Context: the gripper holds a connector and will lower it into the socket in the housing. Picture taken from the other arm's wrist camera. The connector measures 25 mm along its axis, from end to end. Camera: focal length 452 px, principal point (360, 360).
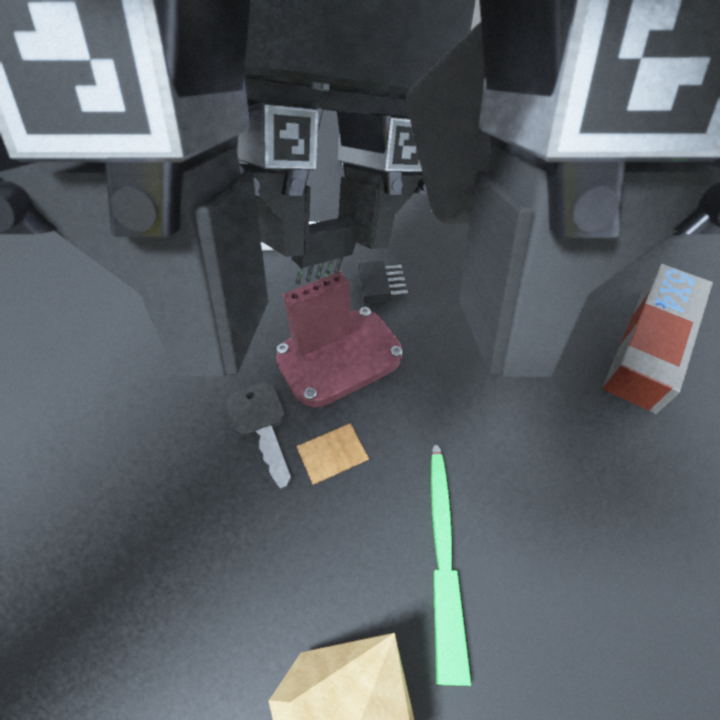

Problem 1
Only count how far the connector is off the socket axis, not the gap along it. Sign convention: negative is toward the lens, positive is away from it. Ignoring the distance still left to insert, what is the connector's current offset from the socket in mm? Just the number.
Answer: -6.8
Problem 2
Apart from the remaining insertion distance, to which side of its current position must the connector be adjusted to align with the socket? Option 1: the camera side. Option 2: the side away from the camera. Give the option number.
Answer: 2
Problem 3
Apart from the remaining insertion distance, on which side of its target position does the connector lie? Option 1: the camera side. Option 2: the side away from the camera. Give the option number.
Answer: 1
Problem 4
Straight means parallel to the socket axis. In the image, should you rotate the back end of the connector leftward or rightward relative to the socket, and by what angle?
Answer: Leftward, 17°
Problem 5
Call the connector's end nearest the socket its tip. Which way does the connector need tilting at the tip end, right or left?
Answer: Right
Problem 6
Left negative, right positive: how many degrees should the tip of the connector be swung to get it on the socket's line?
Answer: 17°
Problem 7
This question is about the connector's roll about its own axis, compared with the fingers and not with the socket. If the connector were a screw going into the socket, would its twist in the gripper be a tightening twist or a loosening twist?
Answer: It would be a loosening twist of 11 degrees.
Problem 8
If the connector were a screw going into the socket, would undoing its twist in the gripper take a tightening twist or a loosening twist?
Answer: It would take a tightening twist of 11 degrees.
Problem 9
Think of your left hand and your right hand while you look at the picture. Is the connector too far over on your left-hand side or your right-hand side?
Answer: It's too far over on the right-hand side.
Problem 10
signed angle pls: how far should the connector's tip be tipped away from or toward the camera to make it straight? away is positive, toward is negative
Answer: +7°
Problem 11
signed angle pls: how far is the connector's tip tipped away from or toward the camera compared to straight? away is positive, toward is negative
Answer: -7°
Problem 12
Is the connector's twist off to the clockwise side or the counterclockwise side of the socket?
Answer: counterclockwise
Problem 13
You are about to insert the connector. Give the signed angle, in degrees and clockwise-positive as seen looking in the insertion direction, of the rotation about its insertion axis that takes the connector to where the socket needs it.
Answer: +11°
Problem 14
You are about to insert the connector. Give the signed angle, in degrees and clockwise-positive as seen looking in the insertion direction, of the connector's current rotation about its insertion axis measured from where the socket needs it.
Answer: -11°
